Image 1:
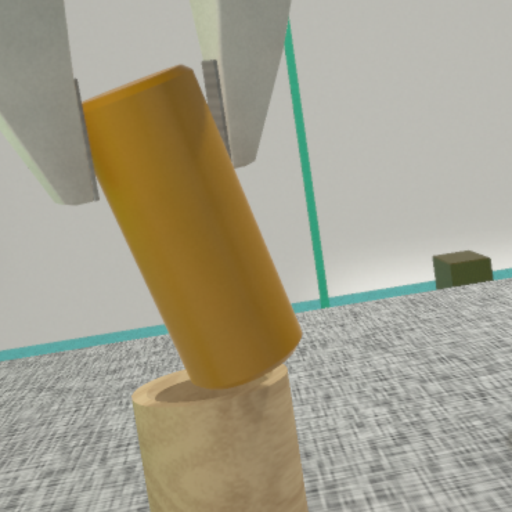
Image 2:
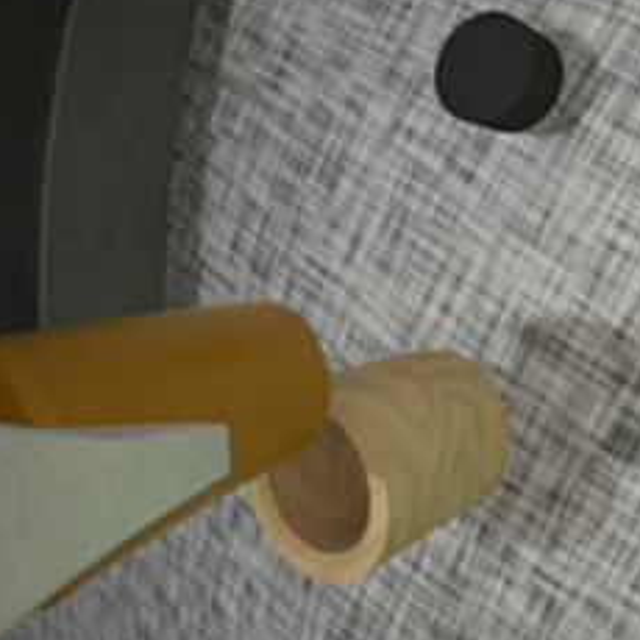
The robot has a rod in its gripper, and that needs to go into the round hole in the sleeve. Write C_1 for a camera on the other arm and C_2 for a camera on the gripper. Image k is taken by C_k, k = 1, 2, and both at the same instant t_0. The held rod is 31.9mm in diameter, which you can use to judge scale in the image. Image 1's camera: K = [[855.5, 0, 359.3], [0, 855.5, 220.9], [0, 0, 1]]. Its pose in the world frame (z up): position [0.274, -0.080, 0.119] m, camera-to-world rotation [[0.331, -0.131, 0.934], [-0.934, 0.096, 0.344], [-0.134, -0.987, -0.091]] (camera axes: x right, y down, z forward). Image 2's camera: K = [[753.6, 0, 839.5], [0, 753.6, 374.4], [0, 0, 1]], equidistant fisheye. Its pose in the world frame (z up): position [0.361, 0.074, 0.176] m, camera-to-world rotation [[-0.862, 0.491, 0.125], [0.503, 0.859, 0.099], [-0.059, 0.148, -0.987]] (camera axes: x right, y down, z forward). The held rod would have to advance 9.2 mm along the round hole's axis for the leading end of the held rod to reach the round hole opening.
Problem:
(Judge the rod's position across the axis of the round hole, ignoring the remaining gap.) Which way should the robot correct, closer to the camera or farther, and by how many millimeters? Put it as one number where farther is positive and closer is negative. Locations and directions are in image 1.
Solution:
+21.4 mm

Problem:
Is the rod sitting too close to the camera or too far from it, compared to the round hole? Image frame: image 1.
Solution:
Too close

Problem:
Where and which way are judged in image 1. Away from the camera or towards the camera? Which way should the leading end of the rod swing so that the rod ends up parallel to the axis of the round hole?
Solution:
Towards

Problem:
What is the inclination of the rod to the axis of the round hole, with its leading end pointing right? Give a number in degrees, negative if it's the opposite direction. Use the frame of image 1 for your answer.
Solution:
14

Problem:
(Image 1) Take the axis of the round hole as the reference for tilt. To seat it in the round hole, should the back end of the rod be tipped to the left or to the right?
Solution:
right
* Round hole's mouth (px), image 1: (210, 381)
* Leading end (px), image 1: (249, 360)
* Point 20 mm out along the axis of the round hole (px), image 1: (200, 314)
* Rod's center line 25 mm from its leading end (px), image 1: (212, 277)
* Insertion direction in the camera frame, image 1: [0.13, 0.99, 0.09]
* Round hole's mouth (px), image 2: (309, 485)
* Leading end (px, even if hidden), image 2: (268, 379)
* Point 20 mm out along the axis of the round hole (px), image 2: (246, 512)
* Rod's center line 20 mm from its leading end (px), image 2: (217, 397)
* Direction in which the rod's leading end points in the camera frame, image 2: [-0.23, -0.14, 0.96]
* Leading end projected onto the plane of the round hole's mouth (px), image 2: (297, 373)
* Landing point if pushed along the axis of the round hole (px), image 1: (254, 393)
